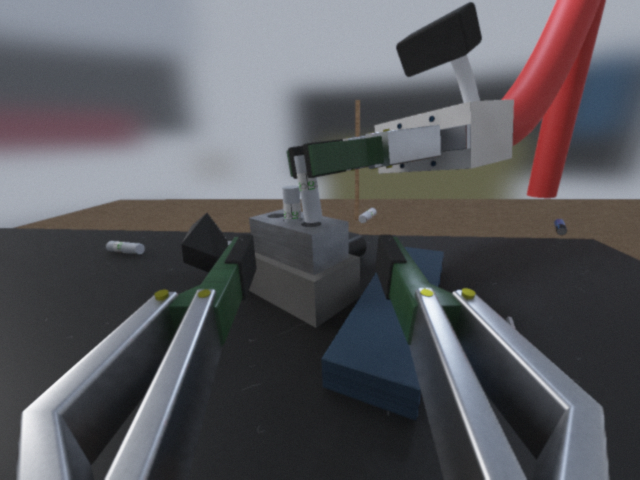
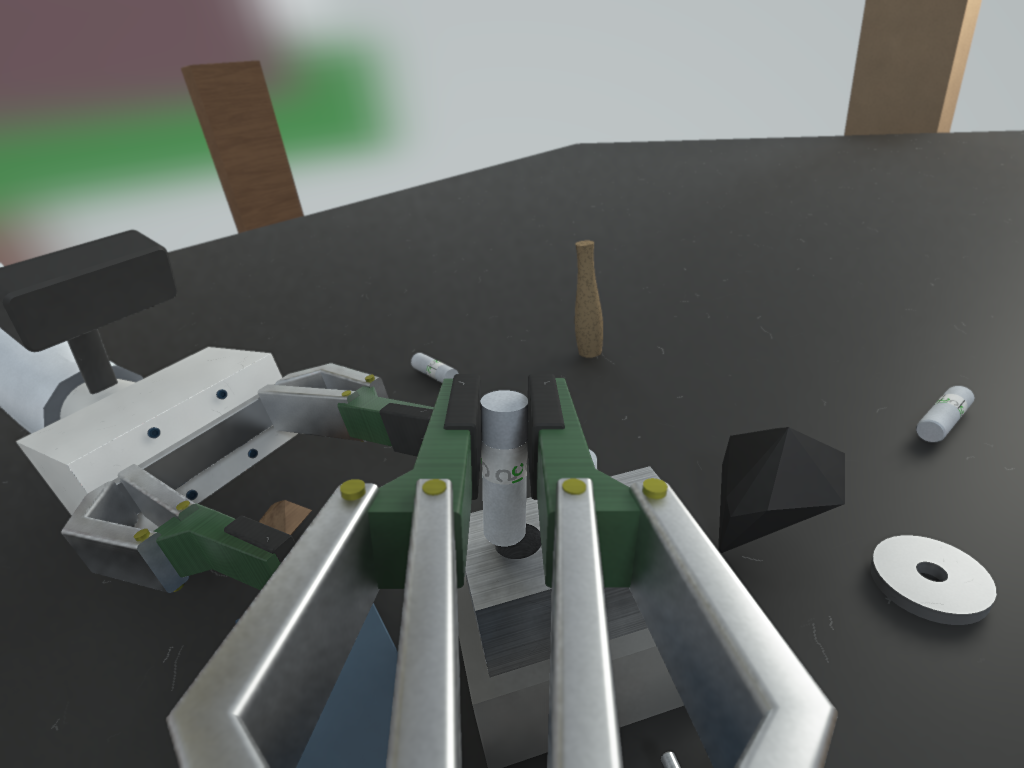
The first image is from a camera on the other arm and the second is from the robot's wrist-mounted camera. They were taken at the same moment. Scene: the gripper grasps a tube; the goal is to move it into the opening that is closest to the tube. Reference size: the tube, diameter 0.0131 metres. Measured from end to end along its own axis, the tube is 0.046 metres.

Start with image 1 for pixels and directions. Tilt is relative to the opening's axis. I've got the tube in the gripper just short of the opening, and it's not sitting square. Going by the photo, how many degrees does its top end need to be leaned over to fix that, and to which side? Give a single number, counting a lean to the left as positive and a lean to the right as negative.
-6°

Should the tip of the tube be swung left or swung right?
It should be swung left.

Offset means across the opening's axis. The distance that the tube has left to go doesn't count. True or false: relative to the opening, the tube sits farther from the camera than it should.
False

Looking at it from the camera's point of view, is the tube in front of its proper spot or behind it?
front

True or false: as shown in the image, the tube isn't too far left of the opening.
True

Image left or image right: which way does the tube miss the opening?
Image right

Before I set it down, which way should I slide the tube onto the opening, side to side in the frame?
Left

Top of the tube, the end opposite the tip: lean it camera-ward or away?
Camera-ward

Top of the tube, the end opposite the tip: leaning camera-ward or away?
Away
